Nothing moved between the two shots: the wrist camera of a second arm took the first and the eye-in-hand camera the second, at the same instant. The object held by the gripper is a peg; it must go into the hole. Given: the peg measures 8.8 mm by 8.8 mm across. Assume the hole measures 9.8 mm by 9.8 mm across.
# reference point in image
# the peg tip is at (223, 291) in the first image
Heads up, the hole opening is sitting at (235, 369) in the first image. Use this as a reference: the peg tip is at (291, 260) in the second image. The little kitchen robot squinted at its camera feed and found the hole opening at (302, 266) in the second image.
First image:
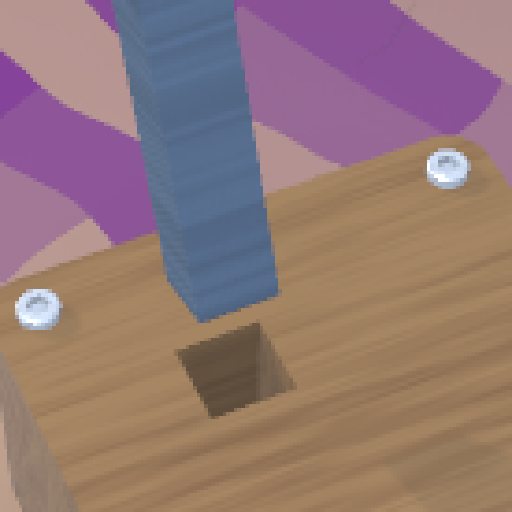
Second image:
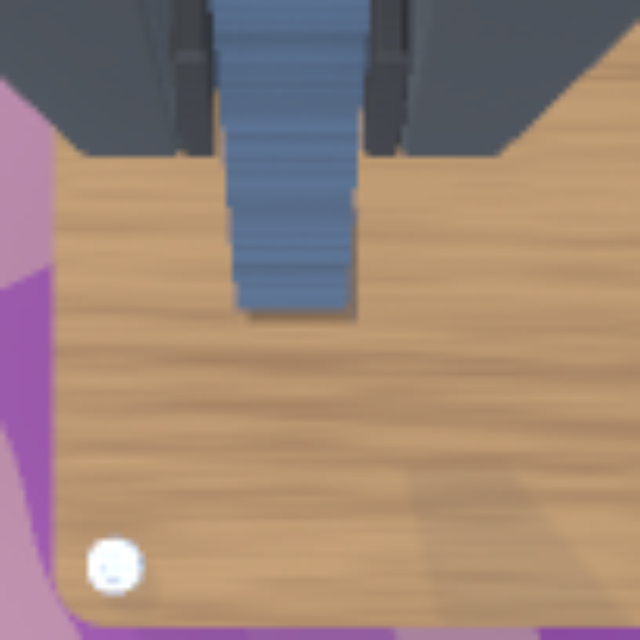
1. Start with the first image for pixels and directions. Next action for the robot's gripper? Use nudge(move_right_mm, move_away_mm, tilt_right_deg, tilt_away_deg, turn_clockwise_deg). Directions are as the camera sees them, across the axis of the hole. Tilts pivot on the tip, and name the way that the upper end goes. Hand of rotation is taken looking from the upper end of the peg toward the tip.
nudge(1.1, 0.5, 8, -16, 0)

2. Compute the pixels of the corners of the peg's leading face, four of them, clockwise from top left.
(175, 285), (243, 261), (272, 297), (203, 322)

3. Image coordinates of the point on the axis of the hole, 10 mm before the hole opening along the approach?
(235, 310)

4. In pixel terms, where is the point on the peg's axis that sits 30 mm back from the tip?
(177, 30)

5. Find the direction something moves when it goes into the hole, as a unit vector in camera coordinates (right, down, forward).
[0.02, 0.58, 0.81]

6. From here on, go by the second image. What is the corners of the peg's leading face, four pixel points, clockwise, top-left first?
(244, 215), (338, 215), (338, 305), (243, 305)

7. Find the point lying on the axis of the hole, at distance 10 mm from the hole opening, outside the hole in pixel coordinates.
(305, 261)

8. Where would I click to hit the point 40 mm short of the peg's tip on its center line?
(291, 47)

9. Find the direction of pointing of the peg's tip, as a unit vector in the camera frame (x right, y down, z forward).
[0.00, 0.26, 0.96]

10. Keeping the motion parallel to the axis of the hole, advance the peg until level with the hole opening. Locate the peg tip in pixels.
(288, 266)

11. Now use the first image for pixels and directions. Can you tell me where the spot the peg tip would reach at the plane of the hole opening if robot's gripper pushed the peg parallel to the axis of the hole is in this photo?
(225, 373)
